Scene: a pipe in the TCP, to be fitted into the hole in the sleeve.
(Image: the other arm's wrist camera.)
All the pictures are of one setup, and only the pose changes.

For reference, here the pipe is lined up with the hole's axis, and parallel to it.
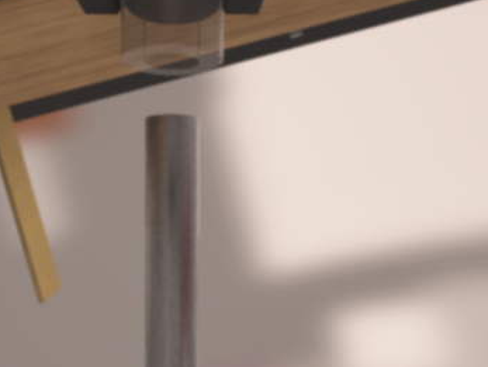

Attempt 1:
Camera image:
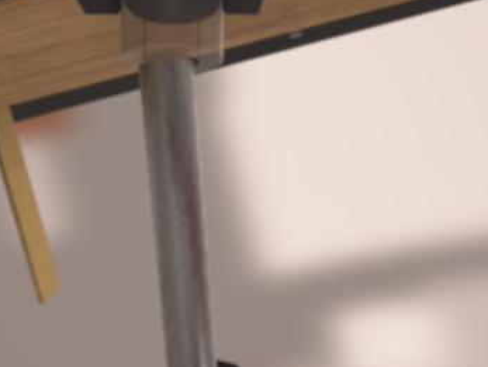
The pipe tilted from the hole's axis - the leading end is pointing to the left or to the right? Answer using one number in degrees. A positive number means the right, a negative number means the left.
-5
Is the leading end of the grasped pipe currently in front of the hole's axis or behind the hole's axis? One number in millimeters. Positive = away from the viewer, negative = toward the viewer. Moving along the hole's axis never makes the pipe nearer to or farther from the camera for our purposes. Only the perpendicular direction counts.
-2.0
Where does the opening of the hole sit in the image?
(172, 62)
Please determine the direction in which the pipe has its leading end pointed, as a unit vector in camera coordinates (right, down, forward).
[-0.08, -0.99, -0.13]

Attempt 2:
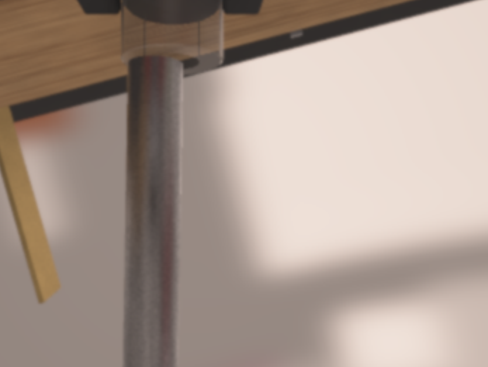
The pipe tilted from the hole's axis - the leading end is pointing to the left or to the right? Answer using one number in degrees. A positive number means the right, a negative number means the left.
1
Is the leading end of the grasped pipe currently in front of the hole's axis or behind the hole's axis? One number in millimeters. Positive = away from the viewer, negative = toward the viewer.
-2.6
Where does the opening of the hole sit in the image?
(172, 62)
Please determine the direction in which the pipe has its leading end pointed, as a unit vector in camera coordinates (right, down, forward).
[0.01, -1.00, 0.01]

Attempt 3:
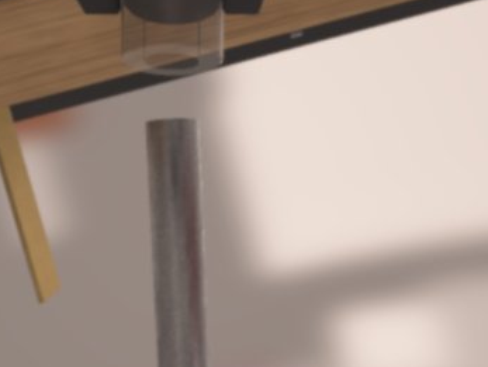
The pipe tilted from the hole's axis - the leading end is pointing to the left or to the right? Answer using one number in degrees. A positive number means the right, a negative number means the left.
-3
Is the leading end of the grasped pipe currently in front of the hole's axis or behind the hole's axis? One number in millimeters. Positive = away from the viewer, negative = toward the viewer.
0.0
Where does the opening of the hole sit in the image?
(172, 62)
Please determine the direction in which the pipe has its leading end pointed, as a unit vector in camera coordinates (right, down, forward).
[-0.04, -1.00, -0.06]

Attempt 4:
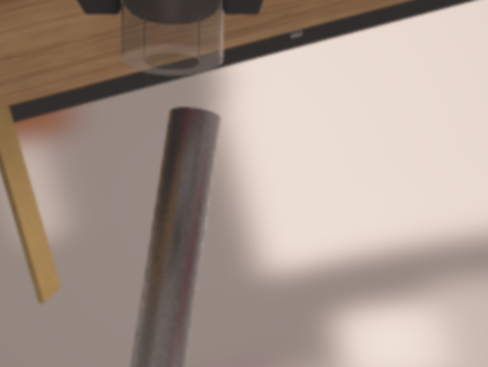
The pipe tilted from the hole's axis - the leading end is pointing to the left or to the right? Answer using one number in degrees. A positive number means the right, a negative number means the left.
8
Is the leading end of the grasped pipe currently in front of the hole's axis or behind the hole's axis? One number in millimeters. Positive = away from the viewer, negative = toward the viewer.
1.7
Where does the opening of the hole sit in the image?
(172, 62)
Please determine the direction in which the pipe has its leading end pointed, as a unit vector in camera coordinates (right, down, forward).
[0.14, -0.99, 0.09]

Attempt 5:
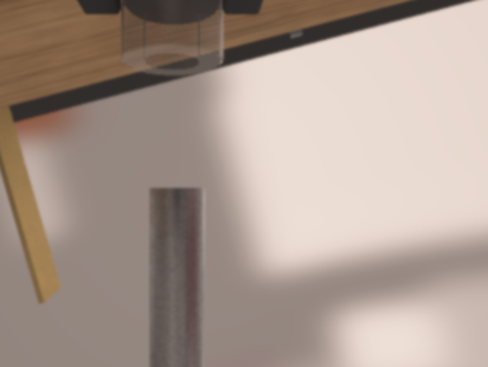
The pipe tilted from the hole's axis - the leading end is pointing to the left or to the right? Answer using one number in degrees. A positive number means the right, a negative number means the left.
0
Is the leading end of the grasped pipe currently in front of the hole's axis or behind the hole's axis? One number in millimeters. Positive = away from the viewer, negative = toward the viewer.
-2.9
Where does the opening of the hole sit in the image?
(172, 62)
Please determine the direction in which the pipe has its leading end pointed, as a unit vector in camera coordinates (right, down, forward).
[0.00, -1.00, -0.01]

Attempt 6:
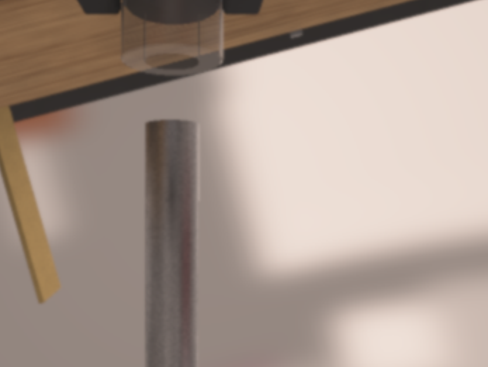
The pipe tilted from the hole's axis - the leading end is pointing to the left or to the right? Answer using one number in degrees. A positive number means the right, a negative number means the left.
0
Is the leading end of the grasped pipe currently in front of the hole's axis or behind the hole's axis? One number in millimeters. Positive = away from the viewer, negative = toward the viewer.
0.0
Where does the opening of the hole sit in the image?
(172, 62)
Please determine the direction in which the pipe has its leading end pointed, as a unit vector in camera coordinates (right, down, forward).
[0.00, -1.00, -0.01]

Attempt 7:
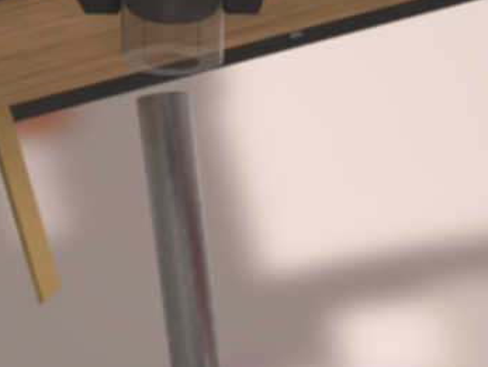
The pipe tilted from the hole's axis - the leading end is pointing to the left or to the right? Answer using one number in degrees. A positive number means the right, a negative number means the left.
-7
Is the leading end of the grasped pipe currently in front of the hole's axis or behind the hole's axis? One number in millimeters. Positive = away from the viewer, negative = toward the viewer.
-1.3
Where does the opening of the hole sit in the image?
(172, 62)
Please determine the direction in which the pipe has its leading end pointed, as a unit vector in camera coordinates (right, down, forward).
[-0.12, -0.99, -0.10]
